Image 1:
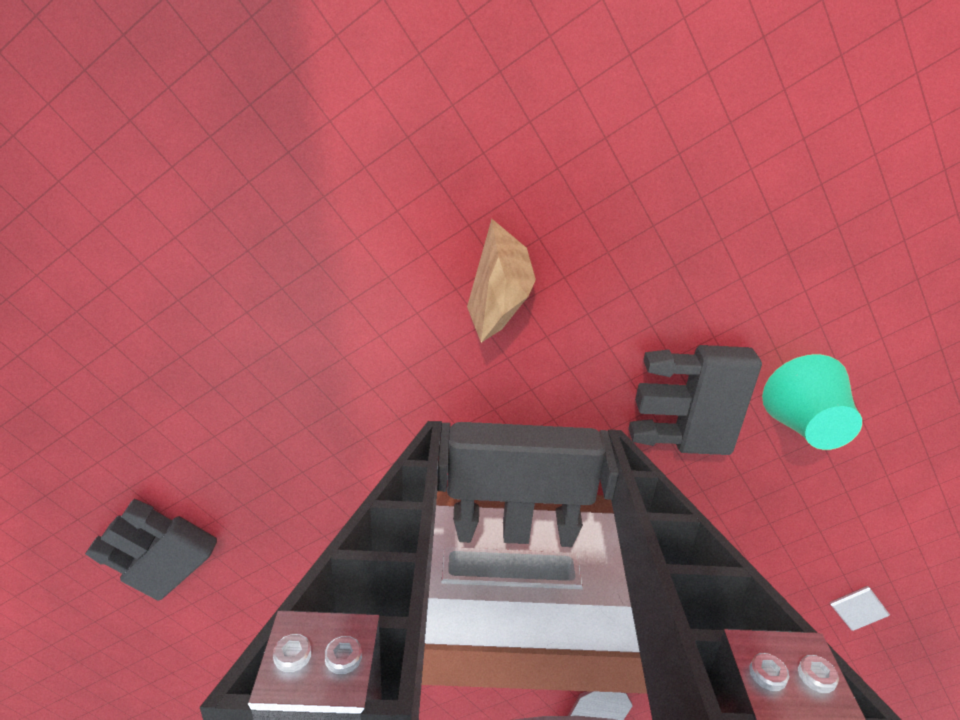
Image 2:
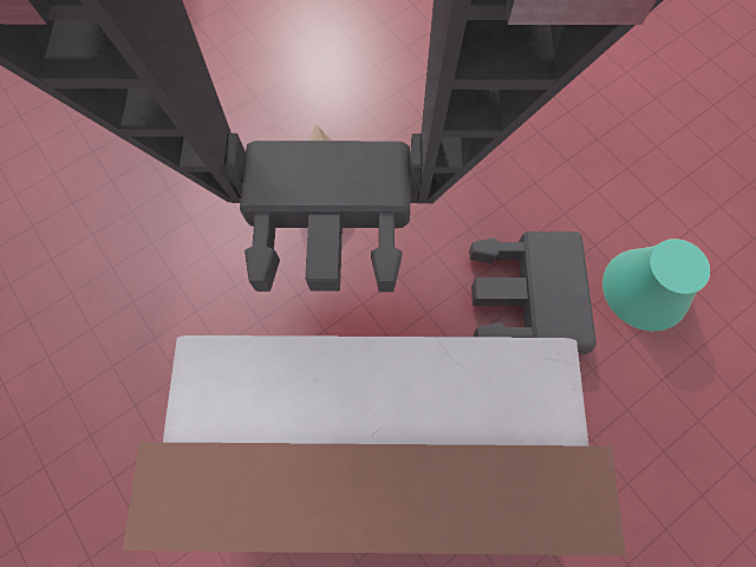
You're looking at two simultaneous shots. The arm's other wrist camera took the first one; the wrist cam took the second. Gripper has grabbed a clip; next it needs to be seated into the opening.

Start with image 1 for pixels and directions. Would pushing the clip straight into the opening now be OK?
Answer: Yes. It's lined up and straight, so push it straight in.

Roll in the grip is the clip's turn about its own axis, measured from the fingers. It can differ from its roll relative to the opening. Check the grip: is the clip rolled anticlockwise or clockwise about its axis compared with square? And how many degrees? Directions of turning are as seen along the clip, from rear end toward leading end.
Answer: 0 degrees
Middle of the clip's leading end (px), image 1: (515, 534)
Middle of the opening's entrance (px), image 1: (511, 565)
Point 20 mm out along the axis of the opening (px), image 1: (517, 516)
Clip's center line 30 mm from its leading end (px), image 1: (525, 453)
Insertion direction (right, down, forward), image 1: [-0.06, 0.85, 0.52]
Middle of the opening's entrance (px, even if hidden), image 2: (320, 342)
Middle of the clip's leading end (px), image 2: (323, 286)
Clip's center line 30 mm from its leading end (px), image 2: (328, 171)
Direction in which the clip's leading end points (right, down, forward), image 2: [-0.01, 0.94, -0.33]
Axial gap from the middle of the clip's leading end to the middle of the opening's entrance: 13 mm
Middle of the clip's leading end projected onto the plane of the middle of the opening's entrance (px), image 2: (320, 342)
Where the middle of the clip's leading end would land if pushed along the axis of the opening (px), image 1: (511, 565)

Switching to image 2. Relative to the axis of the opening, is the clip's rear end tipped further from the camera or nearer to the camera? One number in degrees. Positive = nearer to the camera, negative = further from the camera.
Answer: 0
